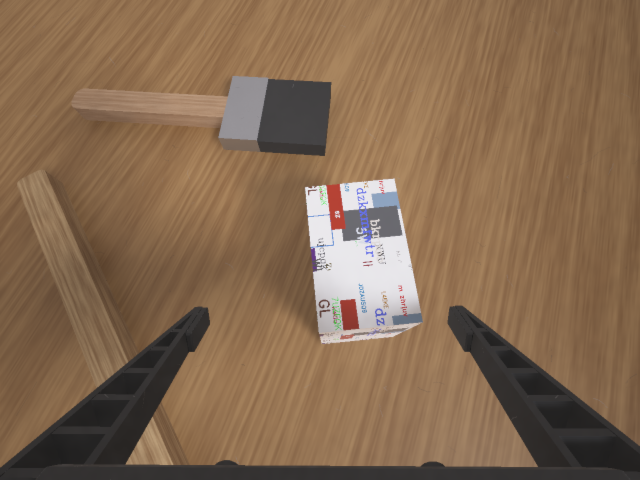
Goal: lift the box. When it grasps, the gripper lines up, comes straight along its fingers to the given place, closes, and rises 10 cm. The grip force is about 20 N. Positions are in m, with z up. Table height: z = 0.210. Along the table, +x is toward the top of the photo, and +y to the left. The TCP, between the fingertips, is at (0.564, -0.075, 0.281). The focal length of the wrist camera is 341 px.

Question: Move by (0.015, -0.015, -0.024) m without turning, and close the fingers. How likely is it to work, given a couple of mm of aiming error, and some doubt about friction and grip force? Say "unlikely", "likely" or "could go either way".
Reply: likely

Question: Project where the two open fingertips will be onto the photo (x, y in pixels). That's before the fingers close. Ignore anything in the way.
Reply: (262, 288) and (459, 287)

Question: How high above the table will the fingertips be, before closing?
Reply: 0.047 m
